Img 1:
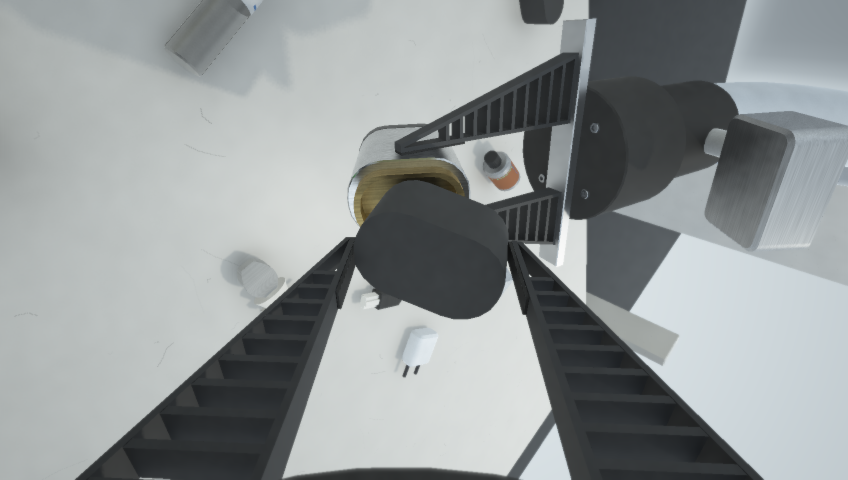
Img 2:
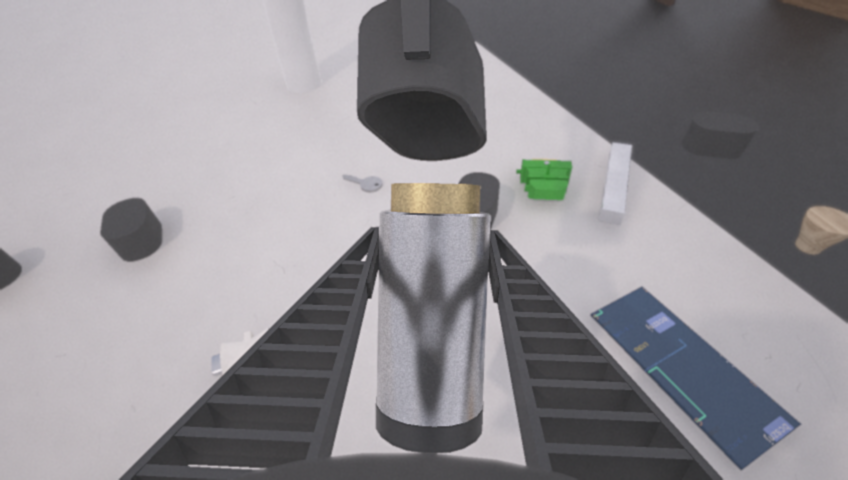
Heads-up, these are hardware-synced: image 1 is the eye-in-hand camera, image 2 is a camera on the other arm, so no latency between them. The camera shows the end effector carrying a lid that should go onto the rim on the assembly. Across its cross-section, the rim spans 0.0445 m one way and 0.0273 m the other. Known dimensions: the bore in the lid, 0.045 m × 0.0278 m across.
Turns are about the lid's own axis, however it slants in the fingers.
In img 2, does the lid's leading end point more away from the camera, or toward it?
toward
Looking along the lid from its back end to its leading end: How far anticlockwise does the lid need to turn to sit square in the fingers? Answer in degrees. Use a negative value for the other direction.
+17
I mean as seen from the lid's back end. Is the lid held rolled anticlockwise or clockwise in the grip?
clockwise
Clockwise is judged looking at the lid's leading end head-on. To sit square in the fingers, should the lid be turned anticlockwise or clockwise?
clockwise
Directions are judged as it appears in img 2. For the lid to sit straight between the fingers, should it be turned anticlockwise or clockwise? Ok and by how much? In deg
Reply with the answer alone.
17° clockwise
